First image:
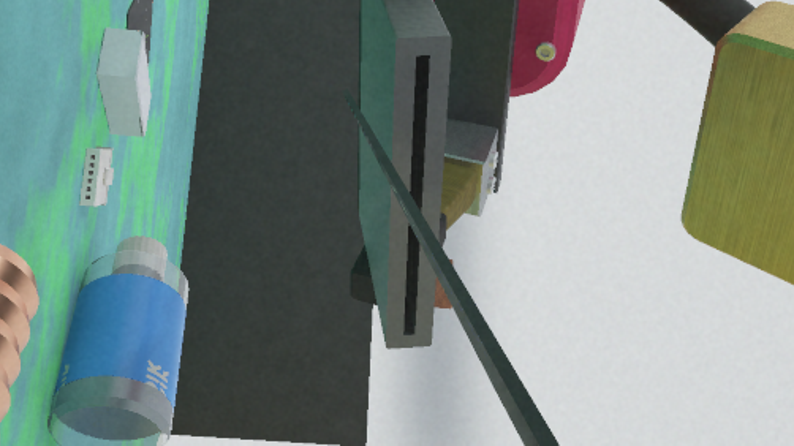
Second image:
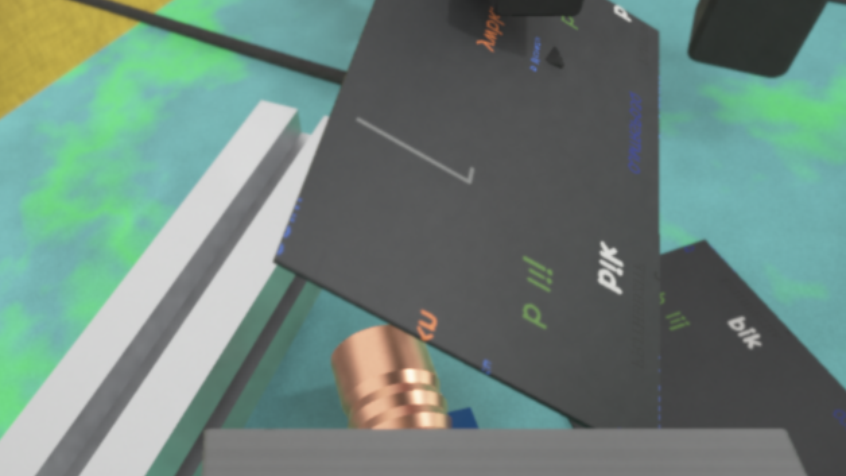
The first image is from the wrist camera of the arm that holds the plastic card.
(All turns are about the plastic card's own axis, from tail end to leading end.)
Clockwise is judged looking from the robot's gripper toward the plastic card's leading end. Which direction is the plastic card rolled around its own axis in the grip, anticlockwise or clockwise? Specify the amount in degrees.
anticlockwise, 26.6°
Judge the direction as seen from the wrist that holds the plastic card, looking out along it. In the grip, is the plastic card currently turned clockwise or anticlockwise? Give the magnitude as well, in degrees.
anticlockwise, 26.6°
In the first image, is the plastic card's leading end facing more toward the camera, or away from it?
away
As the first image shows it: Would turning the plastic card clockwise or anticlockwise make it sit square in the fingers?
clockwise
